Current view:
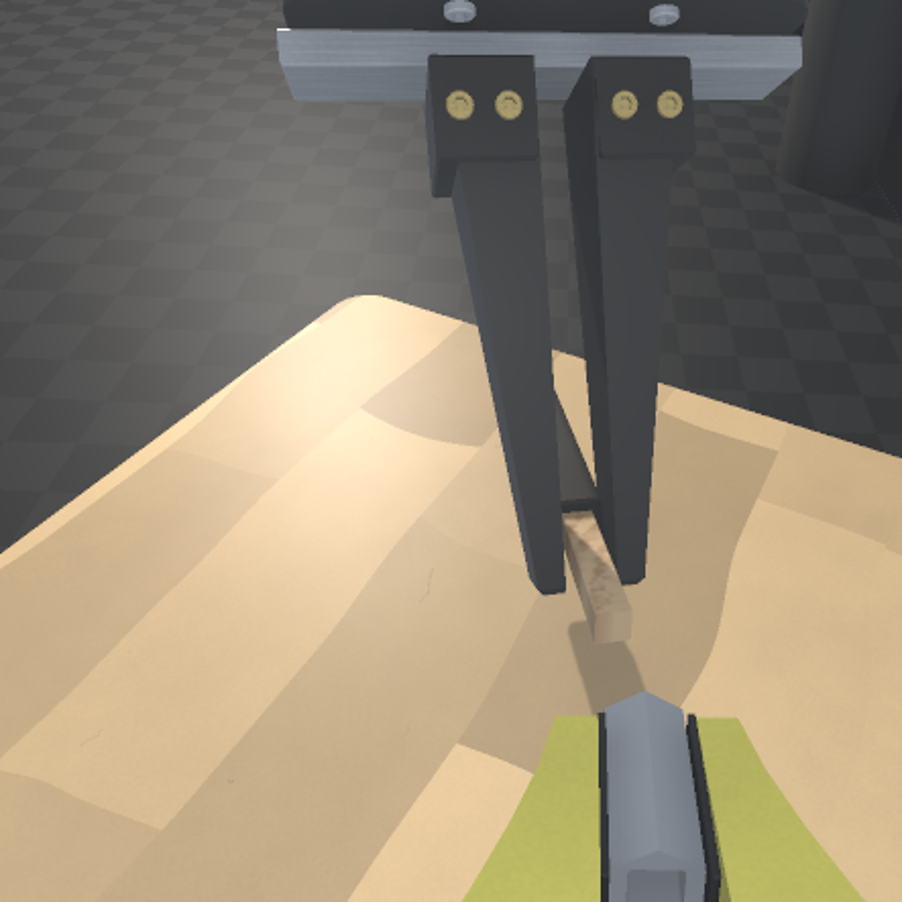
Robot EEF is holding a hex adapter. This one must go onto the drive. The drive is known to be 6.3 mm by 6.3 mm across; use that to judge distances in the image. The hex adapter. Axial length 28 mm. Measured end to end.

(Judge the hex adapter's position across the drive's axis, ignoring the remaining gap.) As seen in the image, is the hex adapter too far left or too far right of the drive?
Too far left

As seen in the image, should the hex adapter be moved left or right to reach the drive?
Right

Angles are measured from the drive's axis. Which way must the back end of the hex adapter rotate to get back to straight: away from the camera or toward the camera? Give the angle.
Away from the camera, 9°

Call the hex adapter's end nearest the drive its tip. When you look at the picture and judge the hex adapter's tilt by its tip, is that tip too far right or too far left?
The tip is too far right.

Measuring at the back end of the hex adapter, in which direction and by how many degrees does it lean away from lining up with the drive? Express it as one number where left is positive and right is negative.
+10°

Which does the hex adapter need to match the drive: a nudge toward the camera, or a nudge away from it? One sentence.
It needs a nudge away from the camera.

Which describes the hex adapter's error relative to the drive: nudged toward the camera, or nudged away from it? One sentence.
It's nudged toward the camera.
